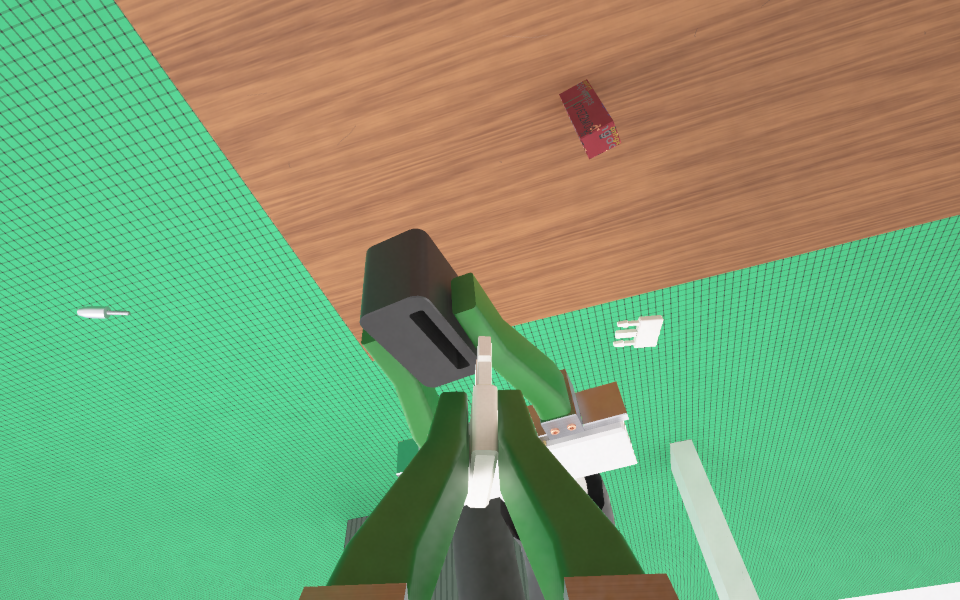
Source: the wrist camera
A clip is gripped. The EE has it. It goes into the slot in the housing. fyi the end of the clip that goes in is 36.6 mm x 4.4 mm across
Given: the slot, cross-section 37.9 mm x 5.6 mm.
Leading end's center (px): (481, 364)
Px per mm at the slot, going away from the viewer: 1.7
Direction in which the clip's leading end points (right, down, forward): [0.01, -0.73, 0.68]
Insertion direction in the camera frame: [-0.10, -0.73, 0.68]
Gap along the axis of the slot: 7.9 mm
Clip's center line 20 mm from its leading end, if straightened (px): (487, 413)
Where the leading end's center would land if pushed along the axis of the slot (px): (479, 347)
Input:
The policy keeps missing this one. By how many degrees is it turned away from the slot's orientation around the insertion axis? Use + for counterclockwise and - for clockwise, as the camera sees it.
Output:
-28°
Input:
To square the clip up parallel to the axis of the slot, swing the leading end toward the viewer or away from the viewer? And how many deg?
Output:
0 deg
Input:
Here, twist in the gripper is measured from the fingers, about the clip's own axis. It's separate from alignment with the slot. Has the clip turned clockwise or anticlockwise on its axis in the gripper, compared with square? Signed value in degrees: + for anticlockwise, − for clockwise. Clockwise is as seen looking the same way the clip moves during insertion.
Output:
-5
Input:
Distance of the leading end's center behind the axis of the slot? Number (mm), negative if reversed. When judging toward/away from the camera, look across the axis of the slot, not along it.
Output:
5.3
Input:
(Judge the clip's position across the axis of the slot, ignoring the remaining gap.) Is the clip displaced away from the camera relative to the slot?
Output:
Yes
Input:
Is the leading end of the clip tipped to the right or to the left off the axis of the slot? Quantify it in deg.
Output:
6 deg right
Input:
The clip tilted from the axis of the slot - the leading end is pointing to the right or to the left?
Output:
Right
